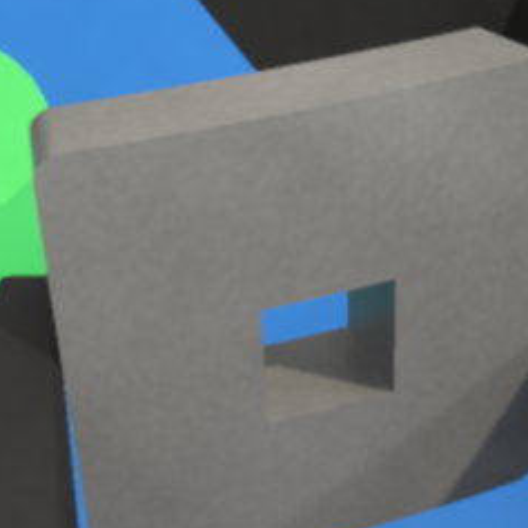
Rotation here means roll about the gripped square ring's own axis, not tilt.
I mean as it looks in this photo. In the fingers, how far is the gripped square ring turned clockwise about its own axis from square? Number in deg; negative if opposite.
-8

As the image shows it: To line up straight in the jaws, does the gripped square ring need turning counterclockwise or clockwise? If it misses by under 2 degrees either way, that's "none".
Clockwise

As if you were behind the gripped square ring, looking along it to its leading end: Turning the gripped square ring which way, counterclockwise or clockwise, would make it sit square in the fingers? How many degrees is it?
8 degrees clockwise

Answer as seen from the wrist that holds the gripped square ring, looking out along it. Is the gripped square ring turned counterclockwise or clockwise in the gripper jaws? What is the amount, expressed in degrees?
8 degrees counterclockwise
